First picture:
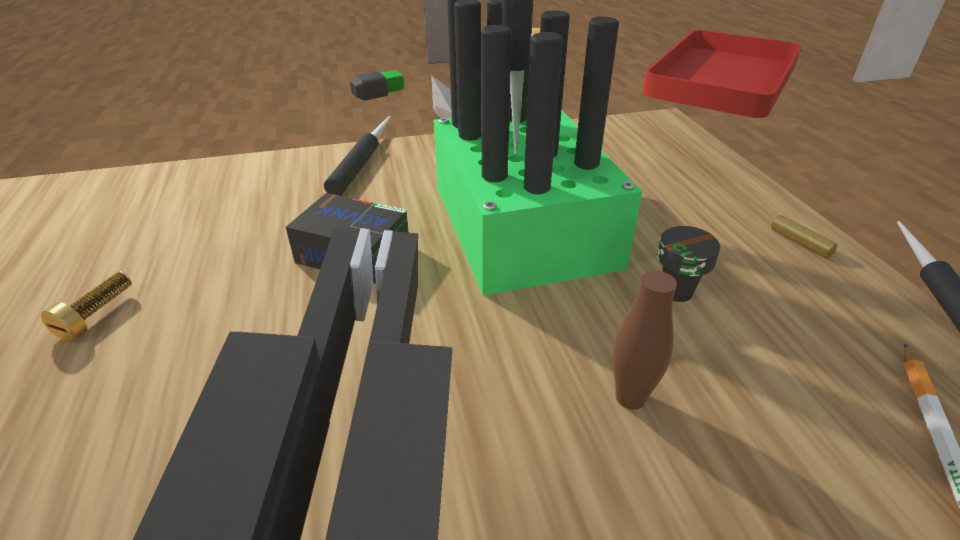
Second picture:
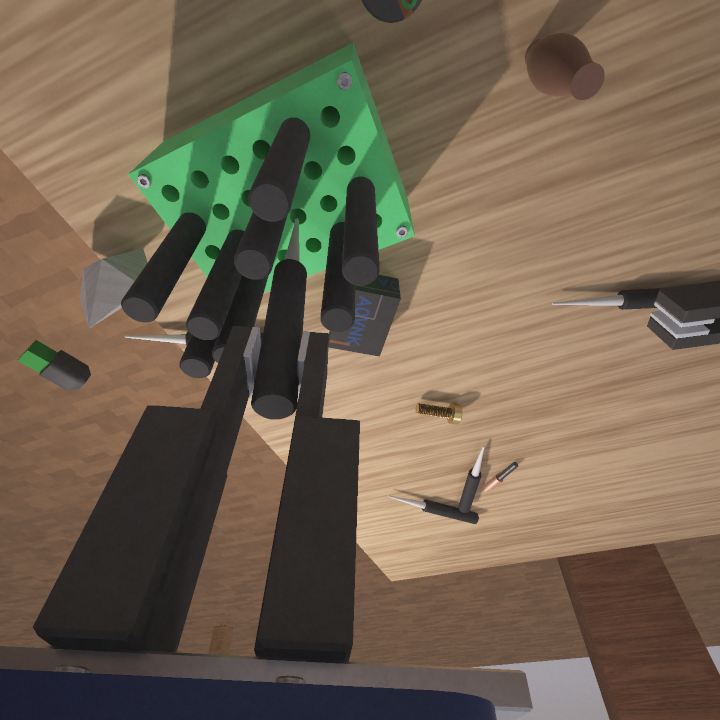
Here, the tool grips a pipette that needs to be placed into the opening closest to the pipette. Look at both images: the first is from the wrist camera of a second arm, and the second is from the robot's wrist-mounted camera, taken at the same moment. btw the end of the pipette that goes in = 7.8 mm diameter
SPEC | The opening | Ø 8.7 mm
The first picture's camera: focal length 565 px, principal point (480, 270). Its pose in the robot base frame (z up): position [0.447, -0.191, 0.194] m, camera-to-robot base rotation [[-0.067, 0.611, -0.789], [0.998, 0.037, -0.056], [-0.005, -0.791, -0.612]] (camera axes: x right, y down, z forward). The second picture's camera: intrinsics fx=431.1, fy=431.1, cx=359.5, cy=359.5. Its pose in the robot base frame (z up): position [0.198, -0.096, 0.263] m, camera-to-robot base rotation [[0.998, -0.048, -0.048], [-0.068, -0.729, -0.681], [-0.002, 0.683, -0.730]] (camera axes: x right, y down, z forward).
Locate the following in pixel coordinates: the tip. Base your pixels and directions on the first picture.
(516, 152)

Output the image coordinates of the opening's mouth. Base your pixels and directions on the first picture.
(515, 158)

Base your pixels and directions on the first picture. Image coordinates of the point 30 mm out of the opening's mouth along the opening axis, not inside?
(517, 106)

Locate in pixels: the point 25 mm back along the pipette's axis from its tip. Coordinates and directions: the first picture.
(516, 110)

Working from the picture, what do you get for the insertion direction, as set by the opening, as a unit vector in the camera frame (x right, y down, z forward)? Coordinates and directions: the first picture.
[0.00, 0.79, 0.61]

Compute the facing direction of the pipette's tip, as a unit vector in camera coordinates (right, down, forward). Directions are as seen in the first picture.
[0.03, 0.76, 0.65]

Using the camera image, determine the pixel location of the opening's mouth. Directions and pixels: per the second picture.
(298, 216)

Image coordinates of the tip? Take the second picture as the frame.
(297, 219)

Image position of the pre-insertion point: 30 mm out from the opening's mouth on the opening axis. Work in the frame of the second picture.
(291, 245)

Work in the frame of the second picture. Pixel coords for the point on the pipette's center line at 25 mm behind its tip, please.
(294, 244)

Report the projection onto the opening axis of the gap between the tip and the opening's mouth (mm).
3.6

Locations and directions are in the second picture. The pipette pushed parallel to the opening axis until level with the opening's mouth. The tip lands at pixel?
(297, 216)

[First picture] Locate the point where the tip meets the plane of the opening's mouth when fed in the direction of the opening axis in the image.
(515, 158)

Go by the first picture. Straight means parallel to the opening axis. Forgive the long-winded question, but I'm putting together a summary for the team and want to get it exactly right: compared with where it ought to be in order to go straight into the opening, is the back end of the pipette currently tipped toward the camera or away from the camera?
Toward

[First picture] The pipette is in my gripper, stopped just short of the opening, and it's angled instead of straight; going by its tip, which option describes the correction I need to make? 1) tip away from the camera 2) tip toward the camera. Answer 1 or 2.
2

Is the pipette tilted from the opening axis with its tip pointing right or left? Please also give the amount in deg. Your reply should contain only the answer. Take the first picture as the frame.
2° right

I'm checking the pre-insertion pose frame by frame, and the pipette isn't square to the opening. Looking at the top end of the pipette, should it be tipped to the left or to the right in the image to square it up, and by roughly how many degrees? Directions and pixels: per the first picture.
To the right, about 2°
